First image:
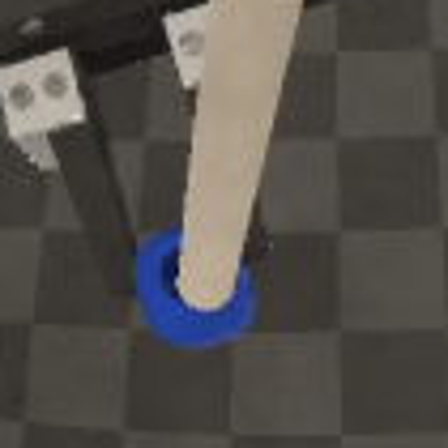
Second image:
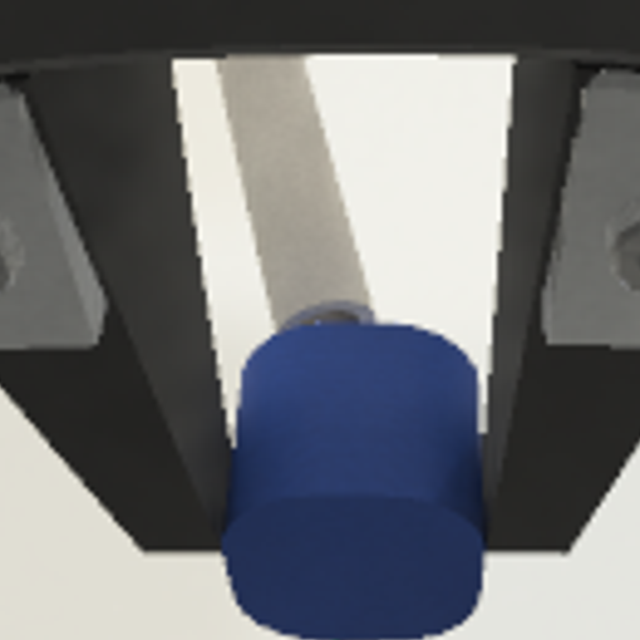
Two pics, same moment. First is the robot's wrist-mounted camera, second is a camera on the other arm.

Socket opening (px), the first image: (190, 273)
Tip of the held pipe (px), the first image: (205, 284)
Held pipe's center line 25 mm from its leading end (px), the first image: (214, 230)
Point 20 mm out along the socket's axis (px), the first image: (175, 262)
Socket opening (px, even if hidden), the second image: (350, 378)
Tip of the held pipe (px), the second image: (326, 329)
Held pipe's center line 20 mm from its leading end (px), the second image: (288, 178)
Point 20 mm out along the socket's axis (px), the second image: (358, 233)
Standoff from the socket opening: 10.2 mm
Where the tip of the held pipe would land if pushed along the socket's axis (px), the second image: (321, 407)
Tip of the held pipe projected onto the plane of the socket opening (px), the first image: (211, 289)
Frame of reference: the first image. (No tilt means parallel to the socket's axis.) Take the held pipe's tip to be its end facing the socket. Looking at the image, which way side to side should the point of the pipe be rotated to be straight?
Right
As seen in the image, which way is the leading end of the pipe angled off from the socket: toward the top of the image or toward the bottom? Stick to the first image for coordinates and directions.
bottom
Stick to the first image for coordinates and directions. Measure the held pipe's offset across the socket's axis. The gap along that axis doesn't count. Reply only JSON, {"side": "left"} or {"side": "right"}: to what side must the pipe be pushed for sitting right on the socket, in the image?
{"side": "left"}
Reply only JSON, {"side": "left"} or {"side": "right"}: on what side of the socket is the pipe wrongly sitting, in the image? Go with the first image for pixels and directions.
{"side": "right"}
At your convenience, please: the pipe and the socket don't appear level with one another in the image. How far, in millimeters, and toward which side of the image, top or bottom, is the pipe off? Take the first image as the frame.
Toward the bottom, 2.9 mm
